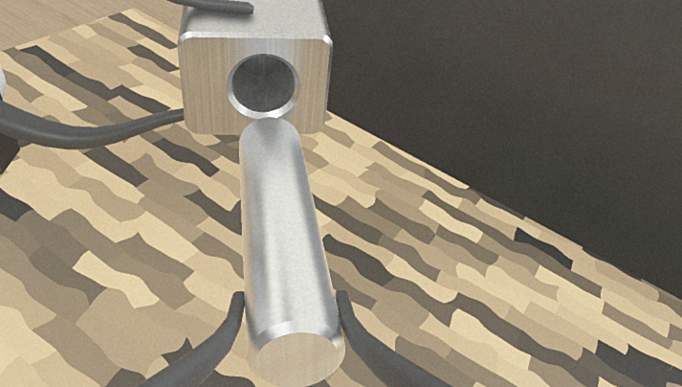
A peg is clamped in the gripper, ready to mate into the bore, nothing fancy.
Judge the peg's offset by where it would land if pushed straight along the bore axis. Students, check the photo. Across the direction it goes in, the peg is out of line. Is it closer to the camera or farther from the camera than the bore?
Farther
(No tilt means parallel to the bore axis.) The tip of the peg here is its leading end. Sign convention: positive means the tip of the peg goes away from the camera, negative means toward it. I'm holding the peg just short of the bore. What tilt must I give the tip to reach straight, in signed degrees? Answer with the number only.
-8
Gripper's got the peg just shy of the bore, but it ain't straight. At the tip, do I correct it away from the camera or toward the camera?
Toward
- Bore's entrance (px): [263, 88]
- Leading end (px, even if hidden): [269, 142]
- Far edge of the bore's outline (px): [265, 115]
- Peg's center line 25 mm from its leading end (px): [273, 175]
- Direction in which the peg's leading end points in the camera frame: [-0.10, -0.60, 0.80]
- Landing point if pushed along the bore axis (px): [268, 124]
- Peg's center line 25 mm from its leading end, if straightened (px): [272, 183]
